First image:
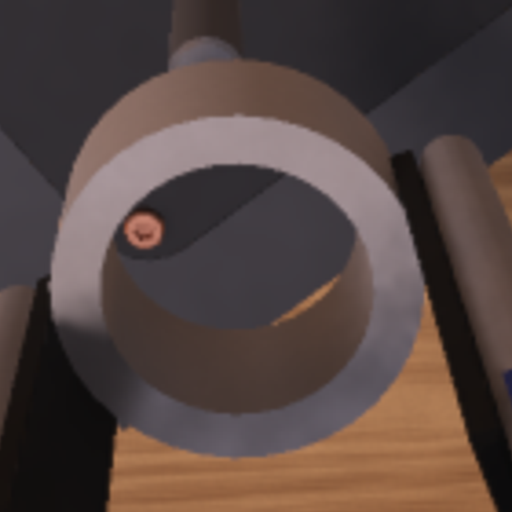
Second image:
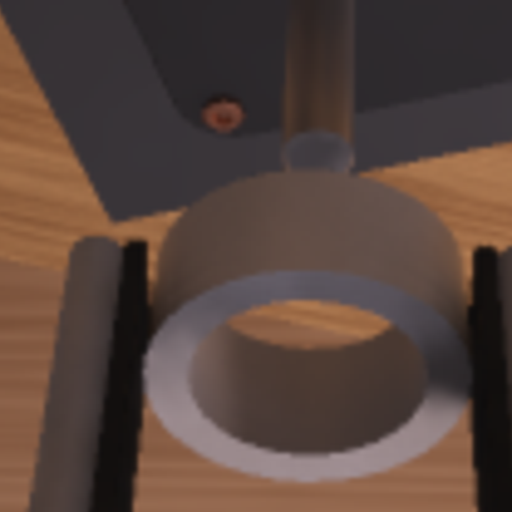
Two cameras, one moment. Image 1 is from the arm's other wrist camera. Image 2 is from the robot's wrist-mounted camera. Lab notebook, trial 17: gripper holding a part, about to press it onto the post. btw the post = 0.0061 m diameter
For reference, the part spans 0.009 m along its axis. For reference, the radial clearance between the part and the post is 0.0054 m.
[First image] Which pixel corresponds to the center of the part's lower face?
(234, 217)
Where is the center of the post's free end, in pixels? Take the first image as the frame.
(206, 76)
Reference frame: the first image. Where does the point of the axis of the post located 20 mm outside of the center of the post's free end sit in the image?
(205, 206)
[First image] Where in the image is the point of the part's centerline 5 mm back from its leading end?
(235, 257)
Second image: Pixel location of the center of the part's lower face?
(310, 274)
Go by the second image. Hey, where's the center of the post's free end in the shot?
(317, 161)
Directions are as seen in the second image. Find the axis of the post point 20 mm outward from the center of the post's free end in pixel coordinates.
(314, 377)
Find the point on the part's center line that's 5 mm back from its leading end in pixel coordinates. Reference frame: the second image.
(308, 333)
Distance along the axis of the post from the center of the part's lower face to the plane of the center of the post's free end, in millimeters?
14.5 mm
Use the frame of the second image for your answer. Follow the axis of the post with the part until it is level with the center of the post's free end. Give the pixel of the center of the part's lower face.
(313, 124)
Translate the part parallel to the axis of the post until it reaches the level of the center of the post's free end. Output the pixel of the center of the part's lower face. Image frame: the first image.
(231, 121)
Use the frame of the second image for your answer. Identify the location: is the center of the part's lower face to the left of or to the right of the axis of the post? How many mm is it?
Left, 0.4 mm
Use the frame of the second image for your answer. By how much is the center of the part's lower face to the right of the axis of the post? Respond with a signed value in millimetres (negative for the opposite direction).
-0.4
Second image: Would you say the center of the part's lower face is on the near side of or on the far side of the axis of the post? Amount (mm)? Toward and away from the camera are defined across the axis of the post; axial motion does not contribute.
Near side, 4.3 mm
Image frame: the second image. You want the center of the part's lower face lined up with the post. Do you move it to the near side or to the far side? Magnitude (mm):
Far side, 4.3 mm
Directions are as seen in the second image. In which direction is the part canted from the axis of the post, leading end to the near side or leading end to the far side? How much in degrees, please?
0.0 deg
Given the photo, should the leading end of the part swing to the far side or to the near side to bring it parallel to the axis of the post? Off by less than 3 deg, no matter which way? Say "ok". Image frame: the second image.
ok
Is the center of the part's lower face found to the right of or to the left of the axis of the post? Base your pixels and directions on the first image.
Right
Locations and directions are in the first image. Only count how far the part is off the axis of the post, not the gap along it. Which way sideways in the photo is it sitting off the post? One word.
right
